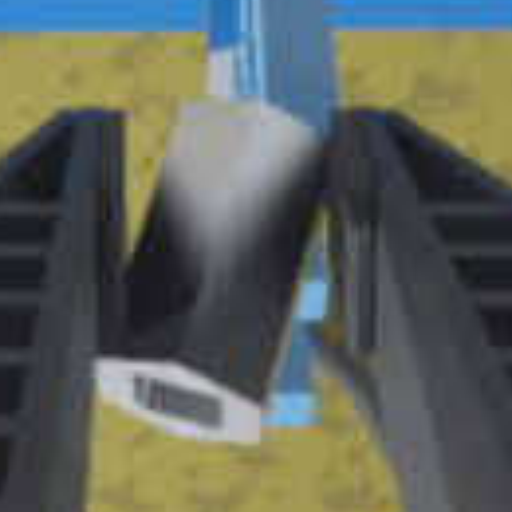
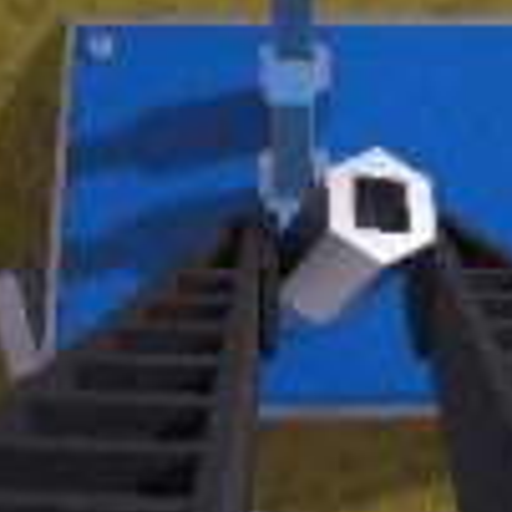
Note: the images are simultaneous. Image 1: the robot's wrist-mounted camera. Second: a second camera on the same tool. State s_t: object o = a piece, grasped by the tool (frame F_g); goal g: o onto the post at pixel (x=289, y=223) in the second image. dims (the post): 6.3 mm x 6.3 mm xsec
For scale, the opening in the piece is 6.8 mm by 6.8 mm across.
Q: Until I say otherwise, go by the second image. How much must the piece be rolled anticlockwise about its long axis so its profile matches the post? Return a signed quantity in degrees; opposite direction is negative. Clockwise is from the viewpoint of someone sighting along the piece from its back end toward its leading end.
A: 0

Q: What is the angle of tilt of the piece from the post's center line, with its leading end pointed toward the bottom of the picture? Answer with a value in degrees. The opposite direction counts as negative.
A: 8

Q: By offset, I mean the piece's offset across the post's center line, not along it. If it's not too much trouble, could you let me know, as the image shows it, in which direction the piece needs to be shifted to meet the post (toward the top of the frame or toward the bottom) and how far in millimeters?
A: Toward the top of the frame, 7 mm

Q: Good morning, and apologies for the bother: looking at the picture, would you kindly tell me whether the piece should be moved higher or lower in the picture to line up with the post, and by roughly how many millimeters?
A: Higher, by 7 mm
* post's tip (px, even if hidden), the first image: (302, 170)
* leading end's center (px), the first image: (259, 141)
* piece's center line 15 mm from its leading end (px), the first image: (206, 313)
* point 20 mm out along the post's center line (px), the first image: (318, 389)
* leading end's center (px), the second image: (320, 273)
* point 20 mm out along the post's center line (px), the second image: (286, 178)
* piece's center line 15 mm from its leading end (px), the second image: (359, 228)
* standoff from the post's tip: 2 mm
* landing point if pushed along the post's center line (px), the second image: (319, 277)
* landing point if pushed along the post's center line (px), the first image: (258, 116)

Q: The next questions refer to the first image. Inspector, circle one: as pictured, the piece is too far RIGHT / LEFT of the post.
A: Left
